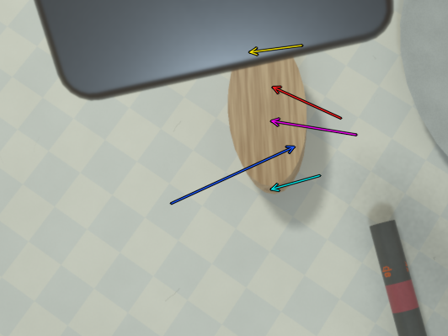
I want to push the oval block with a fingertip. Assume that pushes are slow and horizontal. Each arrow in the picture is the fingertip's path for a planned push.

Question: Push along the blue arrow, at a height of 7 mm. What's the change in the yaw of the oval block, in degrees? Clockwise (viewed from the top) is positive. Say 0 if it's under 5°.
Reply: -43
